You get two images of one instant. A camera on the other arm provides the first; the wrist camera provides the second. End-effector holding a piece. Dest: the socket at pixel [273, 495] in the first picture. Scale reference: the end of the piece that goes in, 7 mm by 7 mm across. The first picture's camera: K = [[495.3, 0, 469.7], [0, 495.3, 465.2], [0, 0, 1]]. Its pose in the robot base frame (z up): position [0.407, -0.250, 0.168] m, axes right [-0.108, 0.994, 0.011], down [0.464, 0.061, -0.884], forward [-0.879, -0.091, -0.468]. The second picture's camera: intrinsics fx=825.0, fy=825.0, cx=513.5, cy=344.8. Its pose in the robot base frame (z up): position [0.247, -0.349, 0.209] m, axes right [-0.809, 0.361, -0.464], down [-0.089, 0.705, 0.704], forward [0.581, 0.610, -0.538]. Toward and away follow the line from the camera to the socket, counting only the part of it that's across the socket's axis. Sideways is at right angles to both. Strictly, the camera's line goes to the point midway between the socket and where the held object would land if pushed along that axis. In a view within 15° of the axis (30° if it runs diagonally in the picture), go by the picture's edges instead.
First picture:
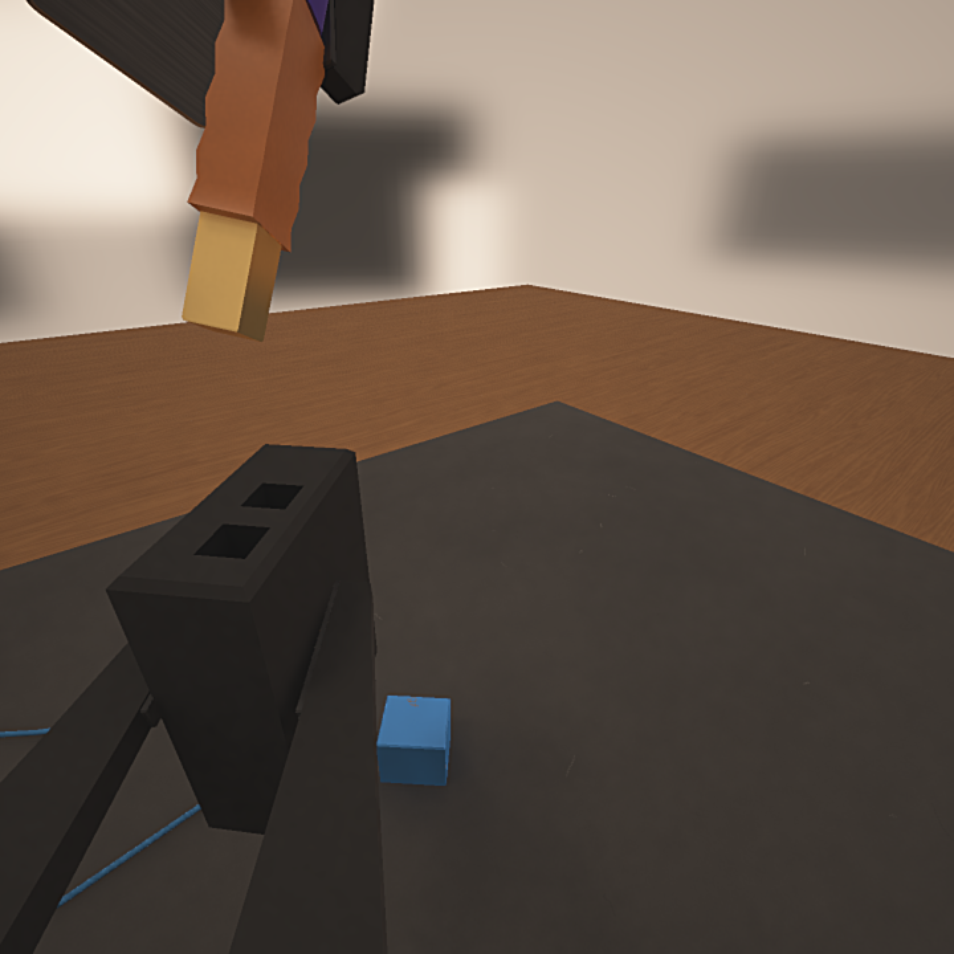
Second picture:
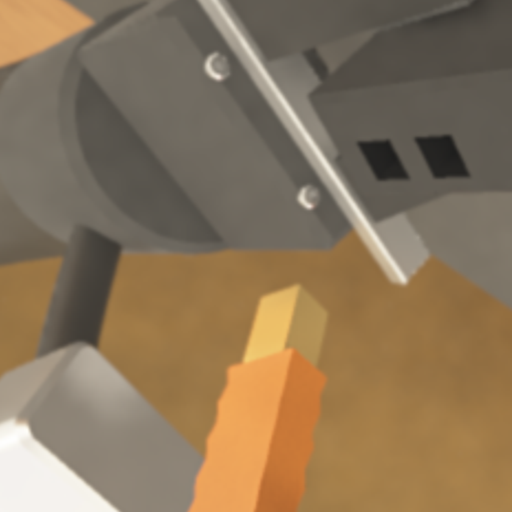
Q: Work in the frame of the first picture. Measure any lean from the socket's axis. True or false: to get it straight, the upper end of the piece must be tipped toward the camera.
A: True

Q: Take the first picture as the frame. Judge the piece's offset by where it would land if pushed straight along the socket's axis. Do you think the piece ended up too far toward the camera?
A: Yes

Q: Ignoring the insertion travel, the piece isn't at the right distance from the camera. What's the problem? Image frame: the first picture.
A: It's too close to the camera.

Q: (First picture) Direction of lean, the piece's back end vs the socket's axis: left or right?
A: right

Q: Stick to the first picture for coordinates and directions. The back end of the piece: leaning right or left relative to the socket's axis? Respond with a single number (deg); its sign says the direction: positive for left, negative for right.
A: -20.9

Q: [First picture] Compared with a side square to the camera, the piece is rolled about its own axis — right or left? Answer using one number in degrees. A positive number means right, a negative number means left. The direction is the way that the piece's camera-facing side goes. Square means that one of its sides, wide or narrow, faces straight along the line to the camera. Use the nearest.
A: -28.9

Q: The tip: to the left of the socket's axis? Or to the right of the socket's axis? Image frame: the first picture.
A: left

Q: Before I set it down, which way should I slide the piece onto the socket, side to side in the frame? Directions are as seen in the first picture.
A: Right
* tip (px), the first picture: [224, 331]
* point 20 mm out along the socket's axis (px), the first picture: [251, 387]
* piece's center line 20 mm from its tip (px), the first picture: [253, 173]
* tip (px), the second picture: [295, 304]
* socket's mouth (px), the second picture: [442, 157]
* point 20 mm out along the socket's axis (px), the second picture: [373, 235]
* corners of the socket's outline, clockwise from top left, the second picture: [413, 137], [451, 134], [471, 177], [434, 178]
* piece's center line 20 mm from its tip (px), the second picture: [268, 414]
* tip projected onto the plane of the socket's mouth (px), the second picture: [405, 181]
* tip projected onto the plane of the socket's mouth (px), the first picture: [268, 532]

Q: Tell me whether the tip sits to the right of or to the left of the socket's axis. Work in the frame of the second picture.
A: left

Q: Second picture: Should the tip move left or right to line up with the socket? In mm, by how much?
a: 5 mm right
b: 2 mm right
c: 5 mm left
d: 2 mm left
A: b
